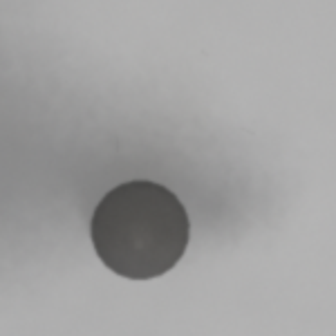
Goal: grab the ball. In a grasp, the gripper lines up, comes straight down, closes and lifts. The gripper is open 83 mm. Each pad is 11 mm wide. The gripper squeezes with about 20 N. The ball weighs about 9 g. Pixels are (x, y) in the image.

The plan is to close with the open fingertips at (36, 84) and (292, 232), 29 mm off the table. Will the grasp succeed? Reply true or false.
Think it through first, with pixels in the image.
Way in: clear.
Between the pads: nothing. They close 13 mm to the side of it.
Answer: false
